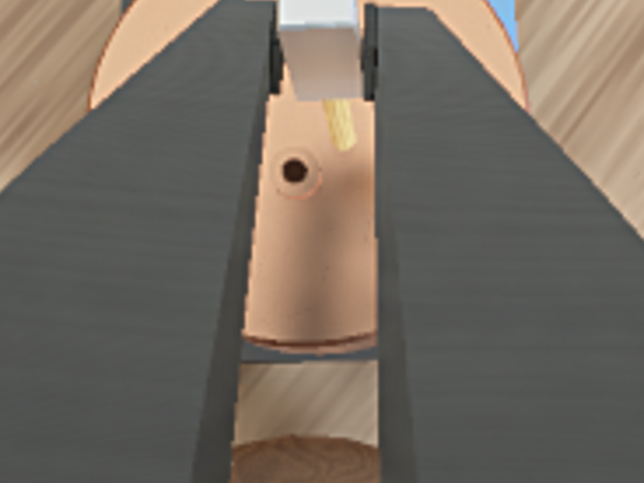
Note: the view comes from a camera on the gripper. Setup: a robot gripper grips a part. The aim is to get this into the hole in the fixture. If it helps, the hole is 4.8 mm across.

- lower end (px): (343, 138)
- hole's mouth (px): (294, 171)
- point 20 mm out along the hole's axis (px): (280, 145)
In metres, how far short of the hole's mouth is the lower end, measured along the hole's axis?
Unclear from nearly end-on: roughly 0.0030 to 0.0250 m. A side view would help.
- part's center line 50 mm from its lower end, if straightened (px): (315, 47)
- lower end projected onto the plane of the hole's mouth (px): (347, 153)
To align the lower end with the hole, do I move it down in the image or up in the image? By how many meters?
down, 0.0034 m
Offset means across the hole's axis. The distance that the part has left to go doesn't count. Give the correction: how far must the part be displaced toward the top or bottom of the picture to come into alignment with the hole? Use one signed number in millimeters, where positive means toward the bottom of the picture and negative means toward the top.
+3.4 mm
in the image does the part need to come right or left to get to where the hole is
left
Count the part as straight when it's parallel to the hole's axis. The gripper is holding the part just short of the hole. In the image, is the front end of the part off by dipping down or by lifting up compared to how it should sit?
down
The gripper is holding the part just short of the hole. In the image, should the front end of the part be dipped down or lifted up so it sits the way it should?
up
